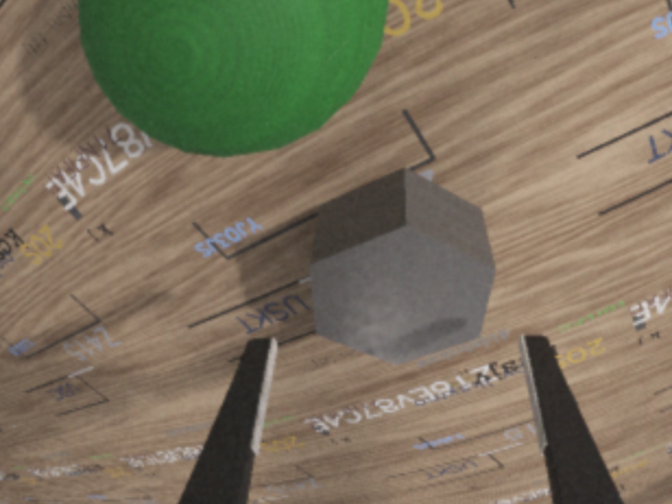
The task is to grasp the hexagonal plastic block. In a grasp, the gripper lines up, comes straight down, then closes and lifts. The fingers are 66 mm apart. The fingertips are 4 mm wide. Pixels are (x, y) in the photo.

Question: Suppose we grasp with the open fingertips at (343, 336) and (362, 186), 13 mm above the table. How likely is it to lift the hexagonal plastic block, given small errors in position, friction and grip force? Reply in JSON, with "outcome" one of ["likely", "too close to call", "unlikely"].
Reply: {"outcome": "too close to call"}
